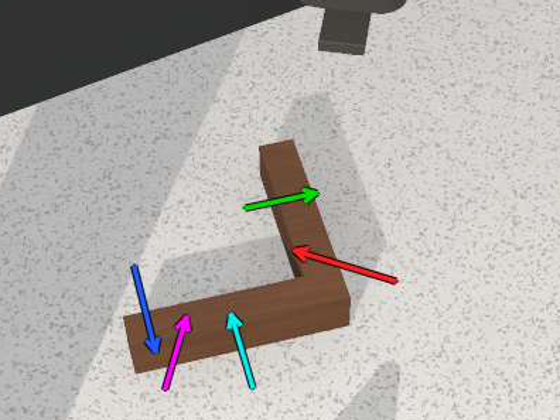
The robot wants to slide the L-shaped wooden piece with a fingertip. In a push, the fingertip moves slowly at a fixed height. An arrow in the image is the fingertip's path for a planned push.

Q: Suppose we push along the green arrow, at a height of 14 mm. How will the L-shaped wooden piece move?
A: It slides, and turns clockwise by about 20° (seen from above).

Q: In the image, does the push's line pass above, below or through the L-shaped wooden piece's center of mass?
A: Above it

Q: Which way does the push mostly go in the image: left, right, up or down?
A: right
